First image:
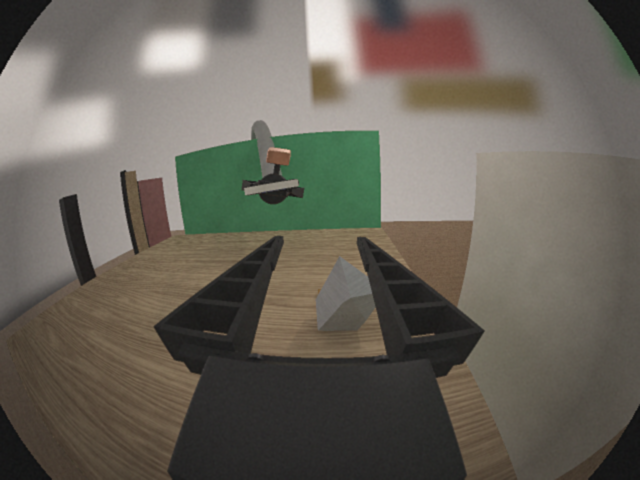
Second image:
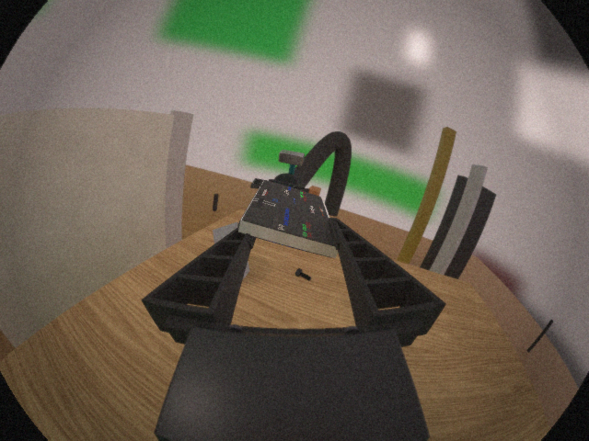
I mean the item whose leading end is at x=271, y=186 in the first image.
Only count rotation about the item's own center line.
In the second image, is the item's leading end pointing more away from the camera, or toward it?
away

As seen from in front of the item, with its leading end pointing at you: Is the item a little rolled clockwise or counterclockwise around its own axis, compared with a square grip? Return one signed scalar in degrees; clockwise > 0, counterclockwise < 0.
-17
